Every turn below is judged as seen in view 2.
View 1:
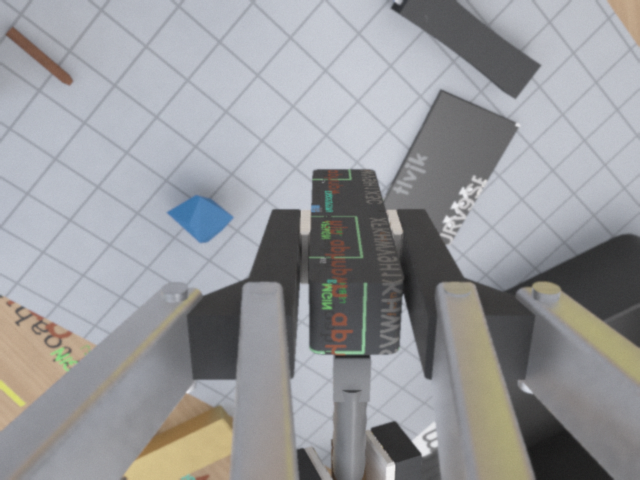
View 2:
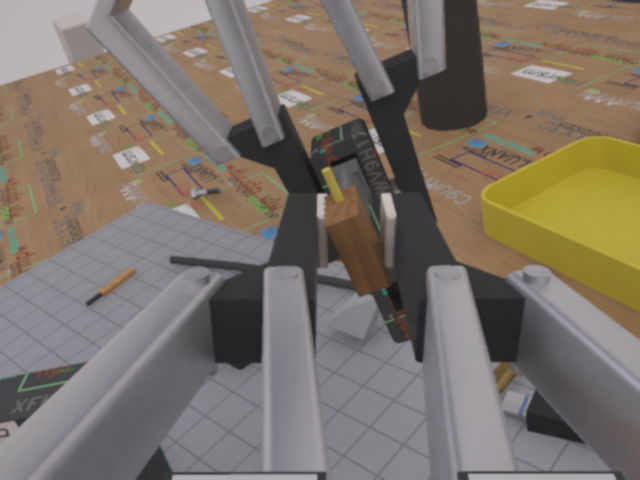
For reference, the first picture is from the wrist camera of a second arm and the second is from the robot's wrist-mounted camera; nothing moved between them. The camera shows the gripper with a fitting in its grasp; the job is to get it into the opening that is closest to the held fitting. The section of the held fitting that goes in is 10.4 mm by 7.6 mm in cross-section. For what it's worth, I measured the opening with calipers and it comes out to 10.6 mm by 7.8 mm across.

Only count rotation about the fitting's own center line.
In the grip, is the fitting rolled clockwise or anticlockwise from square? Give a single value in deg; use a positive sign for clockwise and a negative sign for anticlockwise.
-23
